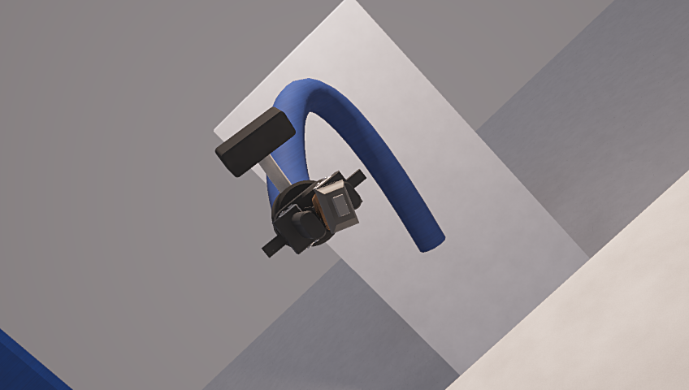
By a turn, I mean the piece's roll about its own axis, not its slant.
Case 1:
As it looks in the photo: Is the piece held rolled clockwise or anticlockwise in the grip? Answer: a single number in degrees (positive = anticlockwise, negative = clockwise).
-17.7
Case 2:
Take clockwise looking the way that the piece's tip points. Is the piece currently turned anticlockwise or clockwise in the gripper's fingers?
Anticlockwise
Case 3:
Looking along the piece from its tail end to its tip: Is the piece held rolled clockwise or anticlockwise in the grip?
Anticlockwise
